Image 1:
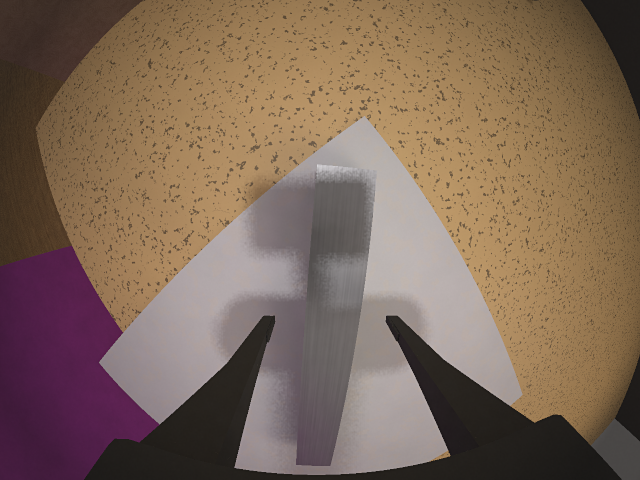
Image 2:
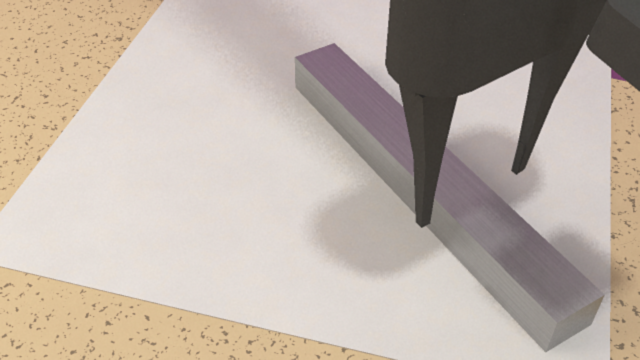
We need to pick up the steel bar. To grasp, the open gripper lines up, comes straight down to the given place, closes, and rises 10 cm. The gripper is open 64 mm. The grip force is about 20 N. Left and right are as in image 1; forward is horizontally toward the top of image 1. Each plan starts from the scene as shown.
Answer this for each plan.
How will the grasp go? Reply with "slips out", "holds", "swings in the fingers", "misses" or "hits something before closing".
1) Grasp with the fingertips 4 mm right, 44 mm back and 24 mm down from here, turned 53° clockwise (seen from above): hits something before closing
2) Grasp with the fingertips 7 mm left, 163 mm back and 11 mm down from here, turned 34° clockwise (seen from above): slips out
